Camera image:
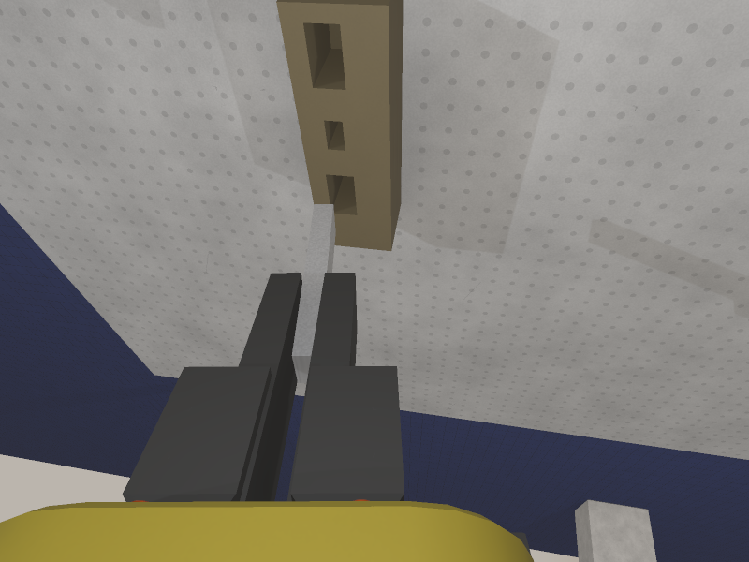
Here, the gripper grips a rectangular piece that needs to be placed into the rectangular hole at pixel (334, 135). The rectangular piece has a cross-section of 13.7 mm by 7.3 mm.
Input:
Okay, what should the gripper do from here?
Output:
Swing the rectangular piece's rear end 7.0 degrees to the left and 9.7 degrees further from the camera, pivoting on its leading end. Shift the rectangular piece 7.2 mm to the left and 10.8 mm nearer to the camera. Then slide it straight in.
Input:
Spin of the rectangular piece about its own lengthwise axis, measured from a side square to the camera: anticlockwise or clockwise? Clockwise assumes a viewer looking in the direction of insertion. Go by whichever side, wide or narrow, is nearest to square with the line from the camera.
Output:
Anticlockwise
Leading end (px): (325, 218)
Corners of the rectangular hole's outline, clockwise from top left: (323, 120), (342, 121), (345, 150), (327, 149)
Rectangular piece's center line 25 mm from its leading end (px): (320, 262)
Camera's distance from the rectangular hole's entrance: 20.4 cm
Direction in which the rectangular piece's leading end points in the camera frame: [0.00, -0.71, 0.70]
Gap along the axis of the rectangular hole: 35.3 mm
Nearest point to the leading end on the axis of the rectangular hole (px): (313, 193)
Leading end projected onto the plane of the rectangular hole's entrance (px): (344, 161)
